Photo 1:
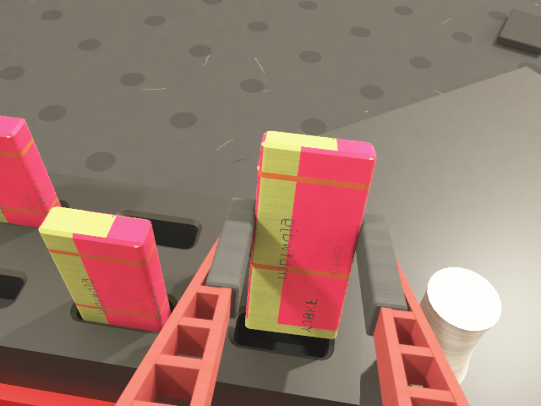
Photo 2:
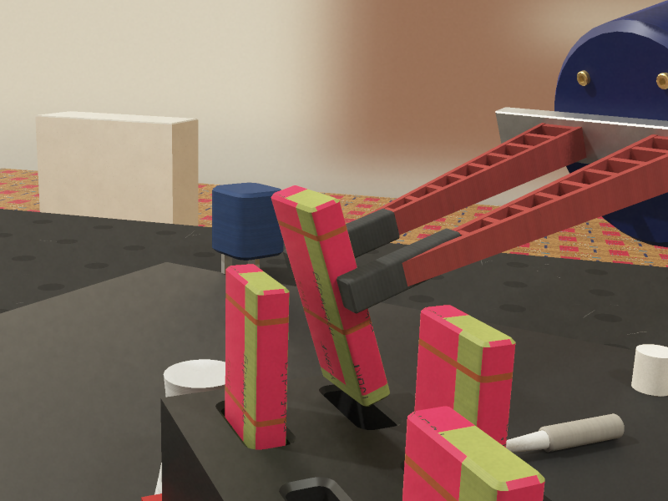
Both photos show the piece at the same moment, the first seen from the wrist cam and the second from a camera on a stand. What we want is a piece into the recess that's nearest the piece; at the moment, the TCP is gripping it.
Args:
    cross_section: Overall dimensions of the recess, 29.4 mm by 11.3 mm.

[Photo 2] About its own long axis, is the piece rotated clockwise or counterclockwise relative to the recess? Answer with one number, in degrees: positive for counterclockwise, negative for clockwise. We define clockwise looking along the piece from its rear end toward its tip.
+3
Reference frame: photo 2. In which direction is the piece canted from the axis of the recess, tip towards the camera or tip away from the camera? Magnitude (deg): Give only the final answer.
8° away
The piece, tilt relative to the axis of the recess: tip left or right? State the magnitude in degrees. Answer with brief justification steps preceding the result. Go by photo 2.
Tip at (356, 386)
50 mm back along its center line: (312, 228)
If it were straight, that would be at (363, 217)
The difference has a component of 50.1 px left
At about 3.65 px/mm, that's 50.1 / 3.65 = 13.7 mm
Its rear end leans asin(13.7 / 50) = 16° that way, so its tip points right
Final answer: 16° right
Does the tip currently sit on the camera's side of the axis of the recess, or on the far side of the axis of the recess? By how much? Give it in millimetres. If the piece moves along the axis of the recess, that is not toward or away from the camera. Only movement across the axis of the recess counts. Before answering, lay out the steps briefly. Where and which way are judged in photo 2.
Photo 2: tip at (356, 386), recess at (359, 404)
Photo 1: tip at (290, 325), recess at (282, 332)
Let g be the gap along the axis, d the offset away from photo 2's camera, and s the offset to the right in photo 2
s ≈ -1.2 mm
In photo 2 it looks 5.3 mm out along the axis: 0.91 g + 0.41 d = 5.3
In photo 1 it looks 2.3 mm across the axis (right is positive): 0.88 d - 0.47 s = 2.3
Solving: g = 4.9 mm, d = 2.0 mm
Final answer: 2.0 mm to the far side
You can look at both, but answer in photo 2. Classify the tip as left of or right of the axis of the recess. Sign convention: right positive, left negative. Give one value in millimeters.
-1.2
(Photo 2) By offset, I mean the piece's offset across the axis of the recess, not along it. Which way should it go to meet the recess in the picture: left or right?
Right
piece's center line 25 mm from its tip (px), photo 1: (301, 258)
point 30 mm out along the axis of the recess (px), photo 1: (289, 278)
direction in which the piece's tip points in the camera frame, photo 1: [-0.09, 0.86, 0.50]
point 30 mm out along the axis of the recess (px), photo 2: (363, 305)
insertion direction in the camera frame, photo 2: [-0.04, 0.97, 0.23]
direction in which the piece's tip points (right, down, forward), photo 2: [0.25, 0.91, 0.34]
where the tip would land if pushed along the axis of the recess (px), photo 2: (355, 401)
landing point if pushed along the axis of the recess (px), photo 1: (289, 332)
